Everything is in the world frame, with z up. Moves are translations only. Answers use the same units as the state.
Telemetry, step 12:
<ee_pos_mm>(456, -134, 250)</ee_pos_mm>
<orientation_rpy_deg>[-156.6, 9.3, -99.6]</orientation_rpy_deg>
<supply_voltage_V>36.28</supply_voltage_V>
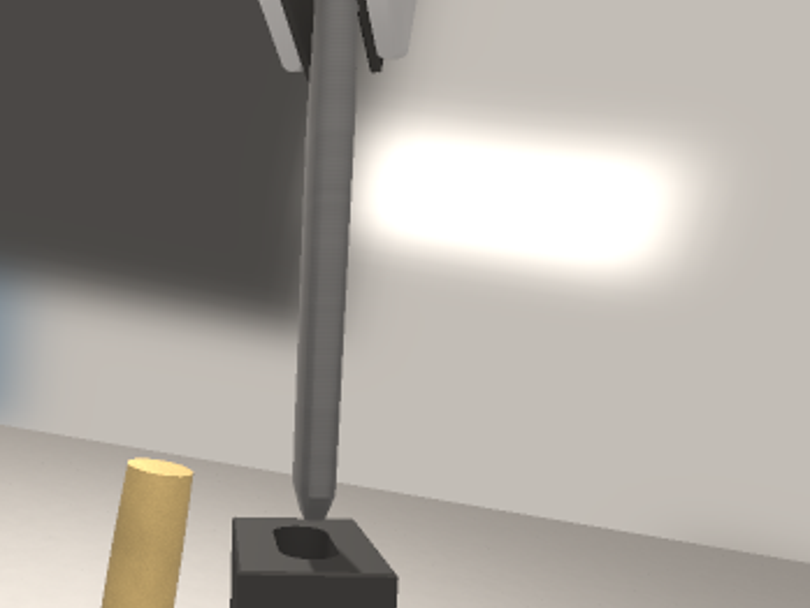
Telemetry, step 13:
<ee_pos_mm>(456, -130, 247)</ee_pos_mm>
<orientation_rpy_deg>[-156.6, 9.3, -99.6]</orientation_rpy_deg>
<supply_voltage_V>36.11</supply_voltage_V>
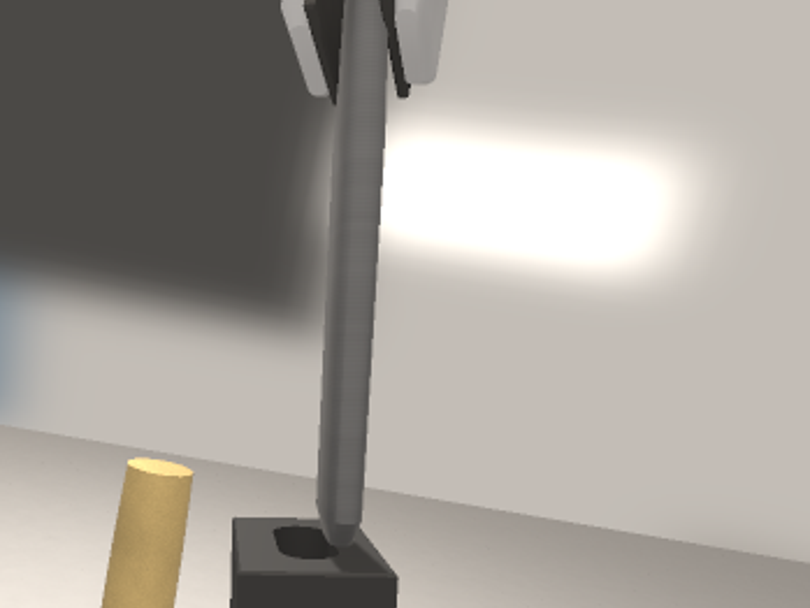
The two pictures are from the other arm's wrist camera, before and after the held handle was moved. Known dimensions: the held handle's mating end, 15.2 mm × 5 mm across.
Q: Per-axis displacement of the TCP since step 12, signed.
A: (0, 4, -3)

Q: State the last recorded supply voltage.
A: 36.11 V

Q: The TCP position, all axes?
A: (456, -130, 247)
